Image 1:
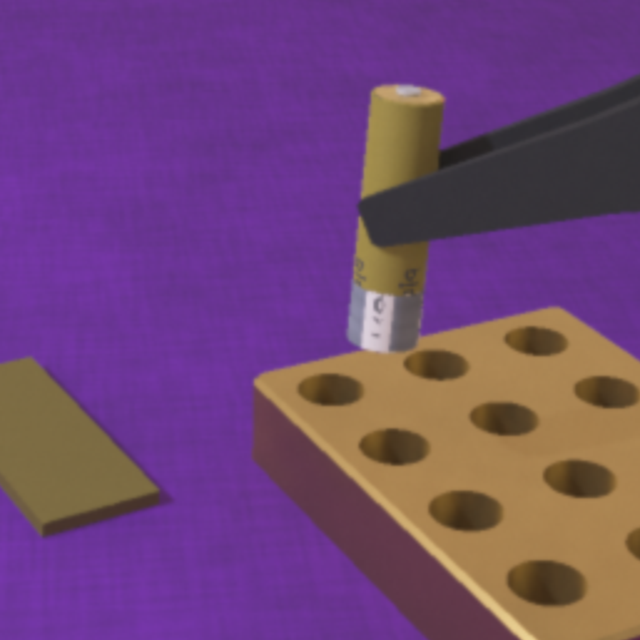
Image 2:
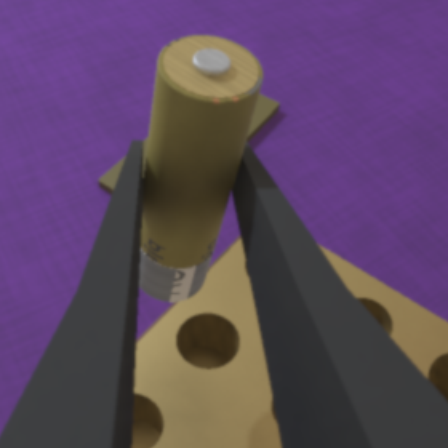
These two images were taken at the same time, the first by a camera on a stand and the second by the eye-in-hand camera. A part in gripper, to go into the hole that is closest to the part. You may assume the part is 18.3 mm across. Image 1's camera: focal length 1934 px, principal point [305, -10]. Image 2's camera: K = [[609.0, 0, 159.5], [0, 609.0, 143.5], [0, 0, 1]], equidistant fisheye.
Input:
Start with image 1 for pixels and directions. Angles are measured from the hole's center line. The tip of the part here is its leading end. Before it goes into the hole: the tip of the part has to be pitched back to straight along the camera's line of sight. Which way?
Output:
Away from the lens

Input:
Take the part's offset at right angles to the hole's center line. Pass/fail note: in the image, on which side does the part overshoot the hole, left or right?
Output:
Left

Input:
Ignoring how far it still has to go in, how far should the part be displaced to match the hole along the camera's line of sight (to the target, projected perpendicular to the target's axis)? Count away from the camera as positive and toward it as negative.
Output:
+11 mm

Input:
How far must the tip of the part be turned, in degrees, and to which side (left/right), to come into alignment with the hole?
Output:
3 degrees, right

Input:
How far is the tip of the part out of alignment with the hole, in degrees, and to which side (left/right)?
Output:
3 degrees, left

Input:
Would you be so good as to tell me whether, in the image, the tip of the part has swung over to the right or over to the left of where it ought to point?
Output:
It has swung 3° over to the left.
